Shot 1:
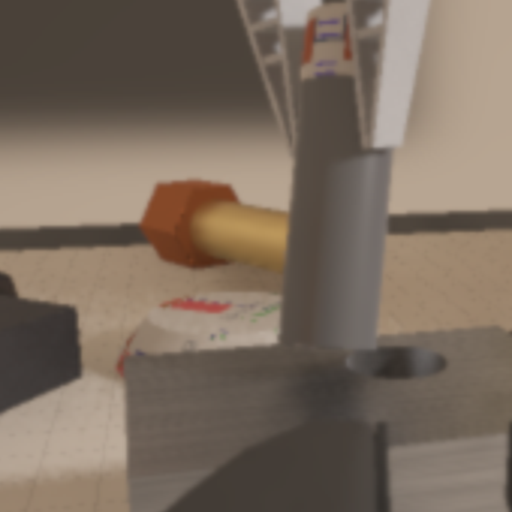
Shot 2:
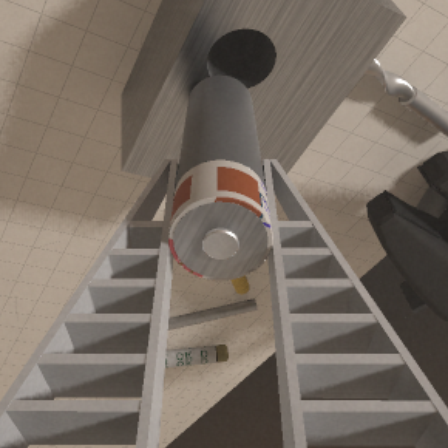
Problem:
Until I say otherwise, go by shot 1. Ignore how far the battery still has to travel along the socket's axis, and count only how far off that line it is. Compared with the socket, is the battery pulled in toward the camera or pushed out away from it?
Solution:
Pulled in
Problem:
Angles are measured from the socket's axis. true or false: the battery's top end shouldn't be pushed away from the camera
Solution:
true
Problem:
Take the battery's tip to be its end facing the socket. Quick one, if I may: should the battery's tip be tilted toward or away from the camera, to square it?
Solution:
Away
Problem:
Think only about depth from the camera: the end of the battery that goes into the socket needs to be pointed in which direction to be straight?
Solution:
Away from the camera
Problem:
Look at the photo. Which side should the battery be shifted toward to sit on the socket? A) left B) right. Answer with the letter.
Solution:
B
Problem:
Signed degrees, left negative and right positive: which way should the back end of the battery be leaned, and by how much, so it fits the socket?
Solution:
-5°
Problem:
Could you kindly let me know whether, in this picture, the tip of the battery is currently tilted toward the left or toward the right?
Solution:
The tip is tilted toward the left.
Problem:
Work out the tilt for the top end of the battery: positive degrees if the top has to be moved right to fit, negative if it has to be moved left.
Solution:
-5°
